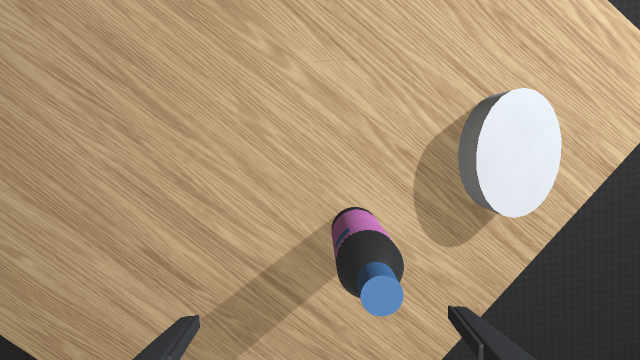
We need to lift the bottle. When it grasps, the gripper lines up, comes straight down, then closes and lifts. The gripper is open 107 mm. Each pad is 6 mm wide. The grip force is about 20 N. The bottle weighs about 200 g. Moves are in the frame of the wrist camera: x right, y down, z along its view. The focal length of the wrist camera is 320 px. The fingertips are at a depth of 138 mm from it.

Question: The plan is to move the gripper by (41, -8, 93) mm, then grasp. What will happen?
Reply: The fingers miss it, and close on air.

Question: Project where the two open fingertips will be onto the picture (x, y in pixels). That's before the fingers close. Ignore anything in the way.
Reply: (305, 253) and (453, 248)

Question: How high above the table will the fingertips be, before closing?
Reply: 128 mm
